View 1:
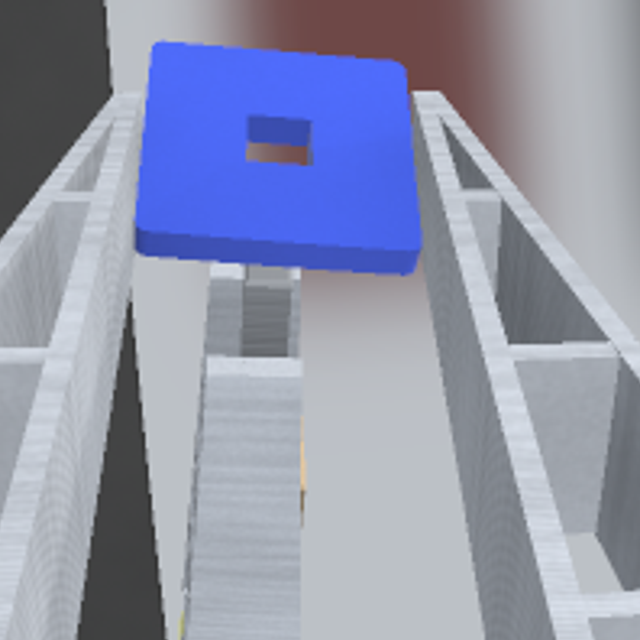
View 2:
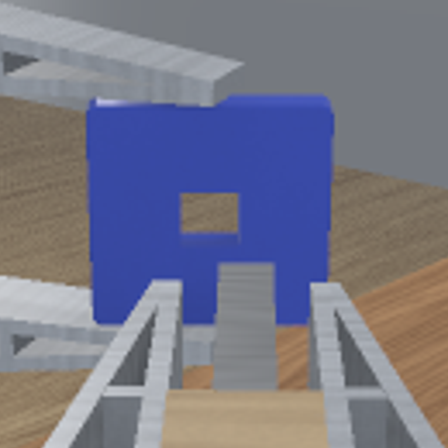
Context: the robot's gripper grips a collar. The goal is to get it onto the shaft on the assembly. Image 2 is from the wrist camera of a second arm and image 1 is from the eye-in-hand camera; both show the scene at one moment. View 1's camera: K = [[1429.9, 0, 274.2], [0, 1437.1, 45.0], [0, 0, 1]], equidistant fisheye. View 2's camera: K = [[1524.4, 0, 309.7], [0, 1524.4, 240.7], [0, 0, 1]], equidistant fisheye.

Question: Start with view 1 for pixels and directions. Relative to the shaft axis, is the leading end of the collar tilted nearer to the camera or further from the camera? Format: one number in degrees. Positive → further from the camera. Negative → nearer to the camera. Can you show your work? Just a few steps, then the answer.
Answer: If it were straight, the collar would be seen about 47° from end-on
It's seen about 45° from end-on
Its back end leans 47 - 45 = 2° nearer to the camera, so its leading end points further from the camera
=> 2

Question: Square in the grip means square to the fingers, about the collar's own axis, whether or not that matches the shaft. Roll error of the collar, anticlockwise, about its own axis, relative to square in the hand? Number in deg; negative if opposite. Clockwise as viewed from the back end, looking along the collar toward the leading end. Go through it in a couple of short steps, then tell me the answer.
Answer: Across its leading end, its midline runs from (141, 155) to (407, 177)
Square in the fingers, that would run from (141, 156) to (407, 176)
So it's rolled about 0°
=> 0

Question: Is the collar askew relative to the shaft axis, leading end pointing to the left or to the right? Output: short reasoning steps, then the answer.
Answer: Leading end at (275, 166)
10 mm back along its center line: (285, 103)
If it were straight, that would be at (278, 100)
The difference has a component of 6.7 px to the right
At about 9.01 px/mm, that's 6.7 / 9.01 = 0.7 mm
Its back end leans asin(0.7 / 10) = 4° that way, so its leading end points to the left
=> left

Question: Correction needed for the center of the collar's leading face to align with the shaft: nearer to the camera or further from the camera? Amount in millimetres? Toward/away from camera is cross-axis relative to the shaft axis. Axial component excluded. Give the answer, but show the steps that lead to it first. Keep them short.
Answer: View 1: leading end at (275, 166), shaft at (268, 265)
View 2: leading end at (209, 220), shaft at (245, 286)
Let g be the gap along the axis, d the offset away from view 1's camera, and s the offset to the right in view 1
s ≈ 0.3 mm
In view 1 it looks 11.4 mm out along the axis: 0.68 g + 0.73 d = 11.4
In view 2 it looks -4.7 mm across the axis (right is positive): 1.0 d - 0.04 s = -4.7
Solving: g = 21.8 mm, d = -4.7 mm
=> 4.7 mm further
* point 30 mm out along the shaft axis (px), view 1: (277, 85)
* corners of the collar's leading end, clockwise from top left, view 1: (150, 67), (398, 88), (416, 278), (131, 257)
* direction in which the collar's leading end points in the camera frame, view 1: [-0.11, 0.76, 0.64]
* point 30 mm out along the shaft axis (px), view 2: (246, 200)
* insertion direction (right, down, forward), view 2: [0.04, 0.35, -0.94]
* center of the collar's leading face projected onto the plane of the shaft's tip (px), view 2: (204, 284)
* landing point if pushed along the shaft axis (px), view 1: (268, 292)

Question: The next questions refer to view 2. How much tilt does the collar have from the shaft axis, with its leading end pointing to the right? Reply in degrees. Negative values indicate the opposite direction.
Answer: 2
